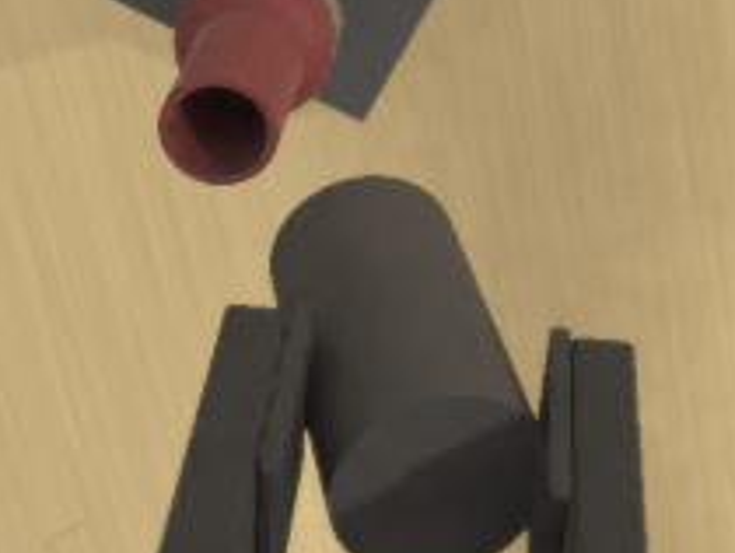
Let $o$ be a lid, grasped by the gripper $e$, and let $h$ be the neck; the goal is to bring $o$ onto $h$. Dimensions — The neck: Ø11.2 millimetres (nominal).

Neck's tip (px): (218, 131)
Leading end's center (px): (363, 255)
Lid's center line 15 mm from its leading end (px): (399, 363)
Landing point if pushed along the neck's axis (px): (382, 154)
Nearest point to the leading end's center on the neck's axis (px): (178, 230)
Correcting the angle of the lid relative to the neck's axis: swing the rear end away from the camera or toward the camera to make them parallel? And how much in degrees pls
0 degrees
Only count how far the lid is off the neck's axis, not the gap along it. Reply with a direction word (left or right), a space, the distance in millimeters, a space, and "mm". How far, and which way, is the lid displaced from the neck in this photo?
right 15.0 mm
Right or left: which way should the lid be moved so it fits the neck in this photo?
left
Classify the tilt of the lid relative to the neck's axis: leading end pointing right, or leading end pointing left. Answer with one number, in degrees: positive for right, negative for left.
-16
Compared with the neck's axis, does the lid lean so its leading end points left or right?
Left
